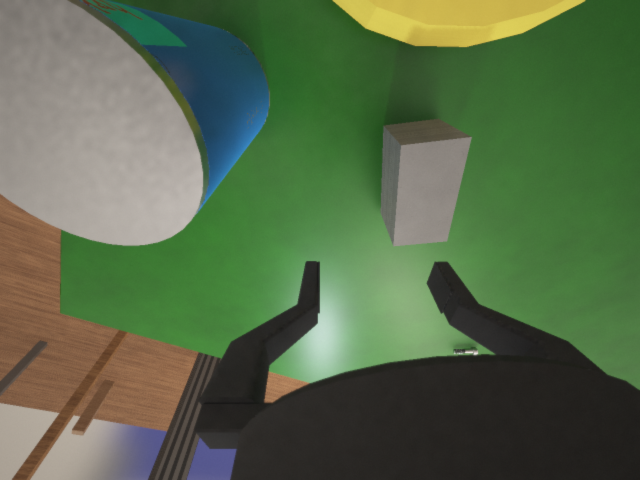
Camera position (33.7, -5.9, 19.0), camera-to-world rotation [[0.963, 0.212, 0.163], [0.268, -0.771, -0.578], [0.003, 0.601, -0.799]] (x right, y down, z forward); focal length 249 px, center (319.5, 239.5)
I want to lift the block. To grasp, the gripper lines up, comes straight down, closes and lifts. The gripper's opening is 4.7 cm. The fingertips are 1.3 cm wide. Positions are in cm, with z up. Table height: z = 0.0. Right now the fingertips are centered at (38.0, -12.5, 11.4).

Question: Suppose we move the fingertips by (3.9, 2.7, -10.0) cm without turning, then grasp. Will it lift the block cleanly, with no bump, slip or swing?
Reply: Yes.
